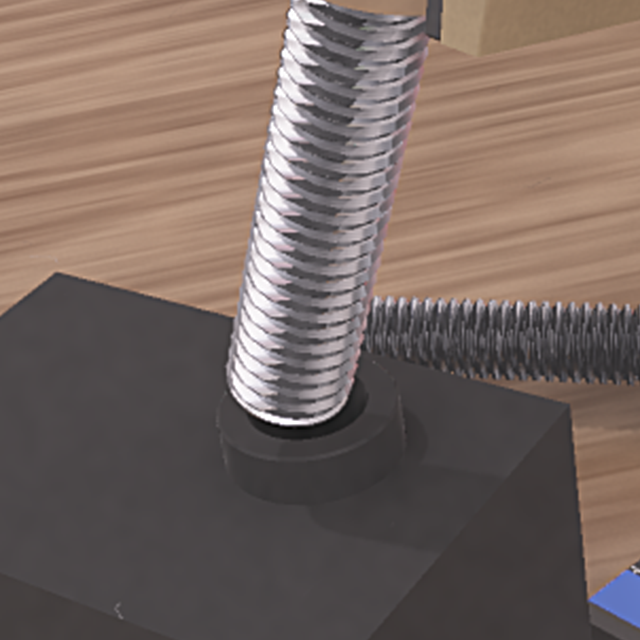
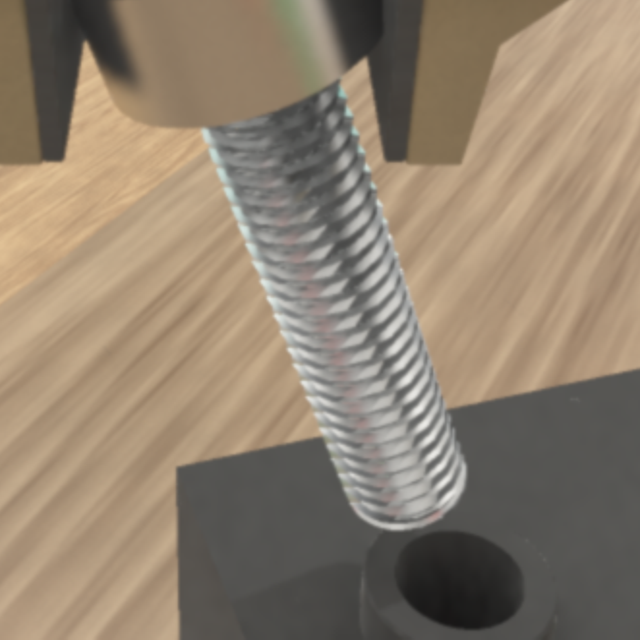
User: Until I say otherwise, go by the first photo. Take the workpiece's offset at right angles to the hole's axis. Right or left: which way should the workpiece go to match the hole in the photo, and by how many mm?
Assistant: Right, 2.1 mm

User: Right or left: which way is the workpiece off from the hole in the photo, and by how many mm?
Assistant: Left, 2.1 mm

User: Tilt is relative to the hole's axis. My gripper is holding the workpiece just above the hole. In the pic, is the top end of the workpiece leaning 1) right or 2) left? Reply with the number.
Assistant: 1

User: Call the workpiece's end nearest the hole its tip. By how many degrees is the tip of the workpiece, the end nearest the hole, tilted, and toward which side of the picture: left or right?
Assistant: 15° to the left

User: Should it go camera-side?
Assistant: No.

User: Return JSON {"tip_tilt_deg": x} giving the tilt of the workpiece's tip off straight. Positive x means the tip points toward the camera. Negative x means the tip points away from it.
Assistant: {"tip_tilt_deg": -12}

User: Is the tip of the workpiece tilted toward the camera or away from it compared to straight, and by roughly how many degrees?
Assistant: Away from the camera, 12°

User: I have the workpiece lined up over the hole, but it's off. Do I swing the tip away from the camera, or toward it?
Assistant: Toward the camera.
